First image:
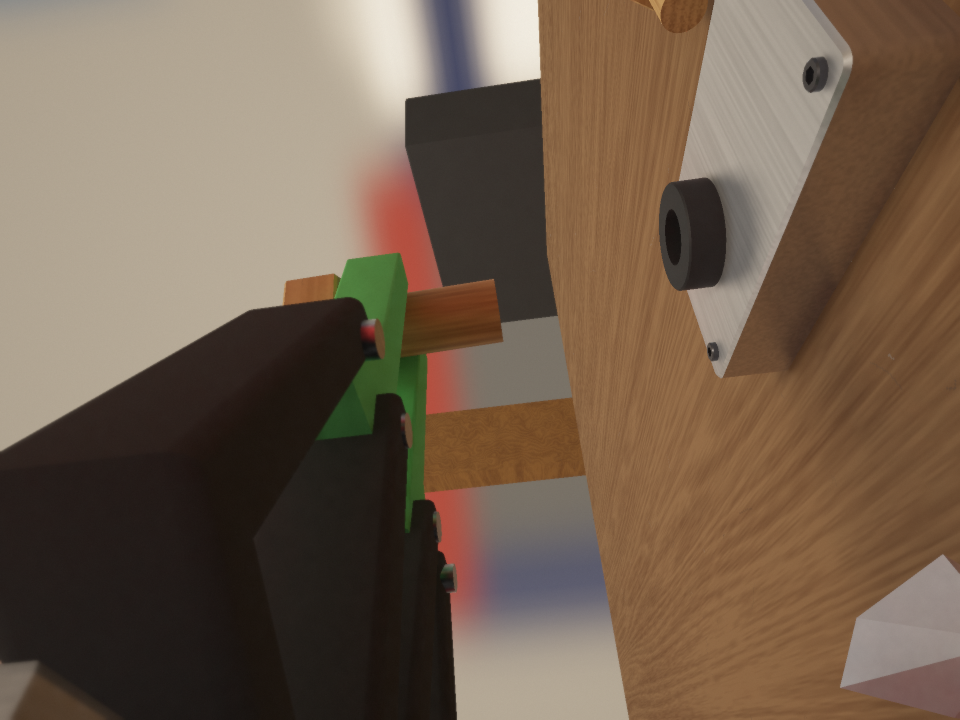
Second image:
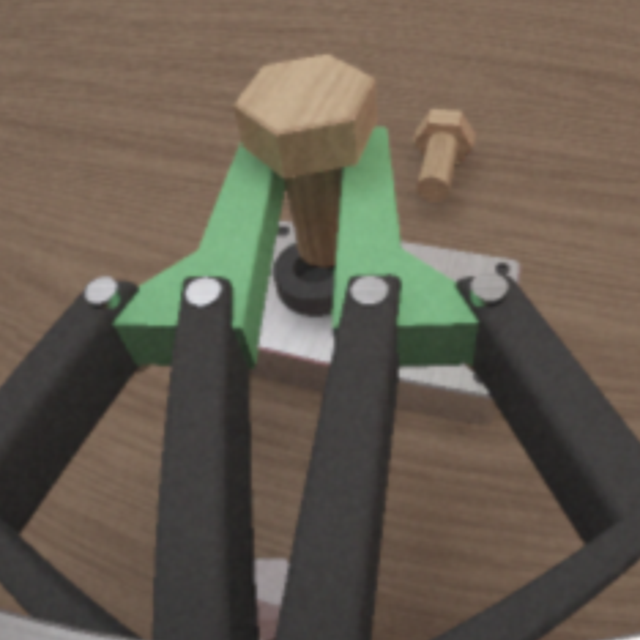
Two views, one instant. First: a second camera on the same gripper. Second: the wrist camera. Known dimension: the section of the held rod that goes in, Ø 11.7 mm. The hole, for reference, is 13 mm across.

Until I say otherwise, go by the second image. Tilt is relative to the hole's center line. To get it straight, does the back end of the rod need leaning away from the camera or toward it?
Away from the camera
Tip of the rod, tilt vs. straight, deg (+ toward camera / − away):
-2°
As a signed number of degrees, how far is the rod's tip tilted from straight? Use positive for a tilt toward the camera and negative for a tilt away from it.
-2°
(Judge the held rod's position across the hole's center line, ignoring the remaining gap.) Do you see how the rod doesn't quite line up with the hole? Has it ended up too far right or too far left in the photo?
It's ended up too far right.
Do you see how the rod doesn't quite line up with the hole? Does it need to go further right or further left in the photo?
It needs to go further left.
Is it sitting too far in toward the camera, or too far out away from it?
Too far in toward the camera
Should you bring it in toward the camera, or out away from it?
Out away from it
